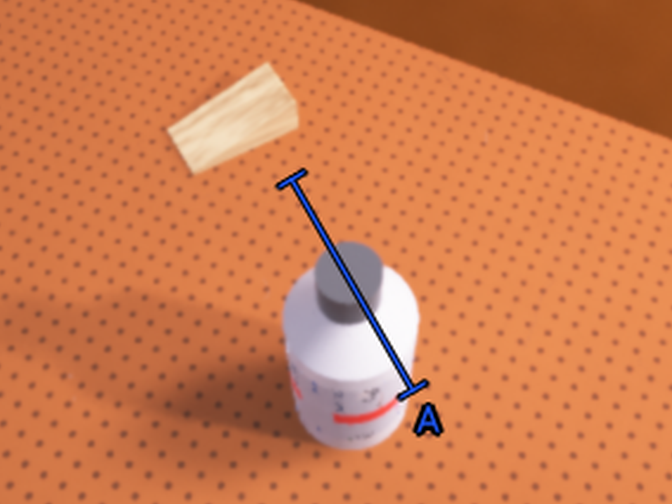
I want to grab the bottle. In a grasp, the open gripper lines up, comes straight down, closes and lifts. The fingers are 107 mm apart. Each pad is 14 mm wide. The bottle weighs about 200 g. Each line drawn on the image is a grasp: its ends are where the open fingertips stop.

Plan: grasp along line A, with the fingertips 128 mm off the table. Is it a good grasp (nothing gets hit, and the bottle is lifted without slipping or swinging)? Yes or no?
Yes
